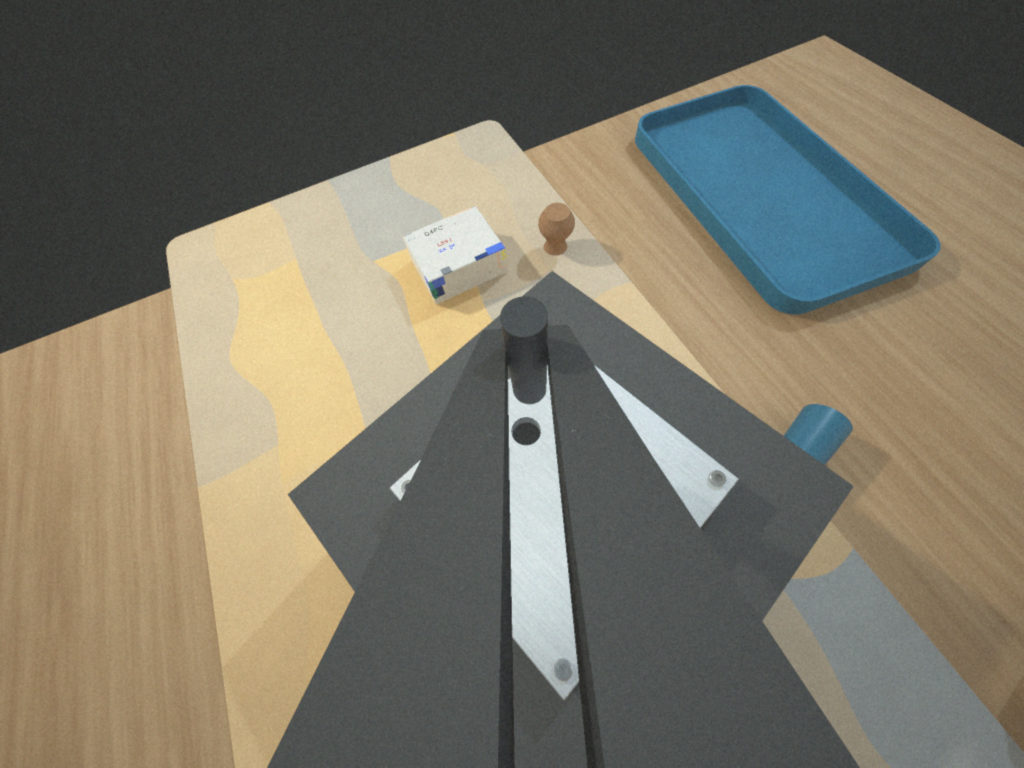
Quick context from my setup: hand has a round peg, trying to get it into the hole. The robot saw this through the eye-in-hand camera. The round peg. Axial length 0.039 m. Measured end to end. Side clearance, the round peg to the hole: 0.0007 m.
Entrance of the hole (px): [526, 431]
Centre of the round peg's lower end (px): [529, 388]
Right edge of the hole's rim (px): [541, 430]
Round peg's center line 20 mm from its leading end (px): [527, 358]
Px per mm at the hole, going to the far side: 2.5
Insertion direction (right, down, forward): [0.07, 0.44, 0.89]
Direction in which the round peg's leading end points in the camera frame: [0.08, 0.41, 0.91]
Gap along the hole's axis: 38.9 mm
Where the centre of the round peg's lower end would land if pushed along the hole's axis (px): [531, 430]
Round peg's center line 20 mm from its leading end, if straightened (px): [527, 356]
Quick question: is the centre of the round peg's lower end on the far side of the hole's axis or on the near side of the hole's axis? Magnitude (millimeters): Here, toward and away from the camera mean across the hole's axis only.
0.0 mm
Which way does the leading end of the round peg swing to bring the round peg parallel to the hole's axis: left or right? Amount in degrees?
Left, 1 deg
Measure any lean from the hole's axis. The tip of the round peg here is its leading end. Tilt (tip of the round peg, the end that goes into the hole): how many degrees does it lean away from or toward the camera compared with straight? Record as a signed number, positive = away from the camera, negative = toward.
2°
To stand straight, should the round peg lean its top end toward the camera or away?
away
